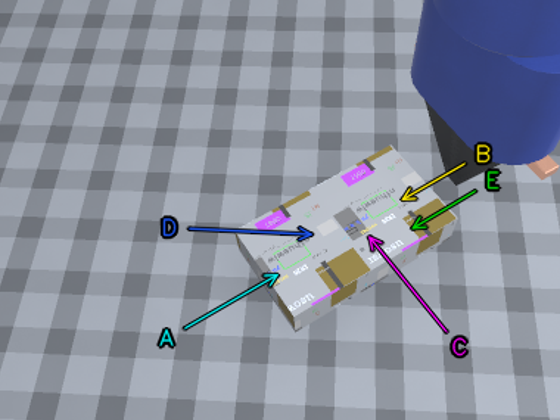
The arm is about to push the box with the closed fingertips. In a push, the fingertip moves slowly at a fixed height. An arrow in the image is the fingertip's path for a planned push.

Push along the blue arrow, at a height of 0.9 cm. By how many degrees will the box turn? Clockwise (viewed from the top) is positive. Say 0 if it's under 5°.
-20
